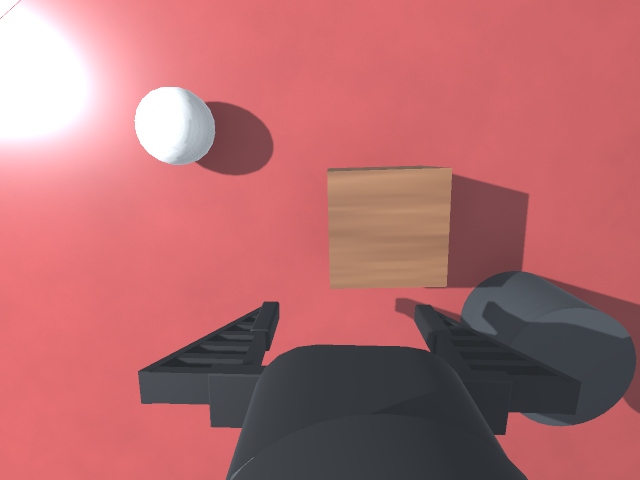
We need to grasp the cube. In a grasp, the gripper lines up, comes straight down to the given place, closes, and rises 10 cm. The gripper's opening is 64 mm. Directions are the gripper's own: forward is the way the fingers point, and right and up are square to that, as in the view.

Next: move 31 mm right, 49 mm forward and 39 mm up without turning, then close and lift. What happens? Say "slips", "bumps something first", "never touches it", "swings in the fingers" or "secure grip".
bumps something first

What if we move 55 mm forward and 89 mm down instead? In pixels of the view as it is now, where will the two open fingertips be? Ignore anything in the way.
[291, 400] and [386, 403]

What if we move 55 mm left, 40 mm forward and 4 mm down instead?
[194, 287] and [303, 289]
